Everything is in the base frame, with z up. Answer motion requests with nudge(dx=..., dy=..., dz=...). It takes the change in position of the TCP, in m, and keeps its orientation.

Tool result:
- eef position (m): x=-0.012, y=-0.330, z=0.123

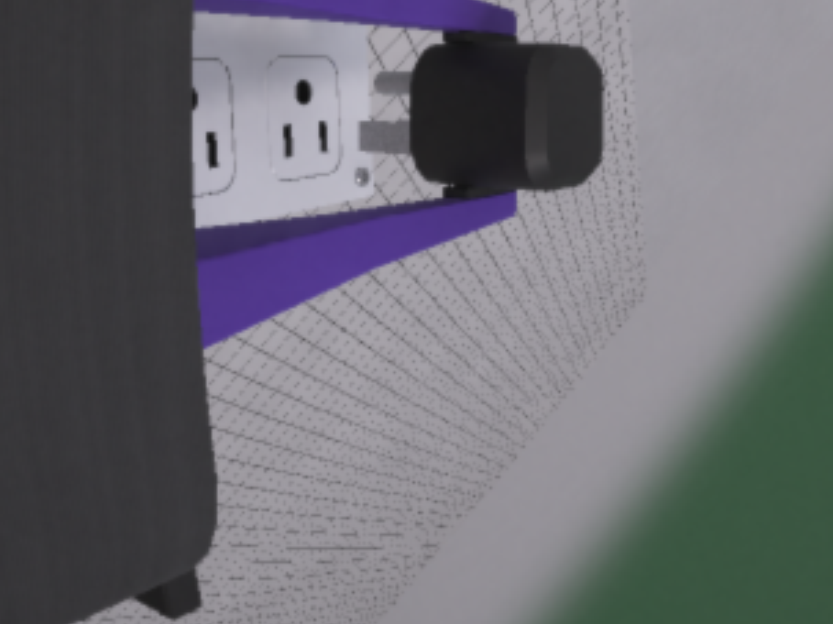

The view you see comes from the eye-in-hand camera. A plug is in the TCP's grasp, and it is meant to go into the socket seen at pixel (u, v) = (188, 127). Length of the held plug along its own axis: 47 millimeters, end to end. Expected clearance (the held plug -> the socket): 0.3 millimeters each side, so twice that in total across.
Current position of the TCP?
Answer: x=-0.012, y=-0.330, z=0.123
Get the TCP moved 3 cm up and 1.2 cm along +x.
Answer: nudge(dx=0.012, dy=0.000, dz=0.030)
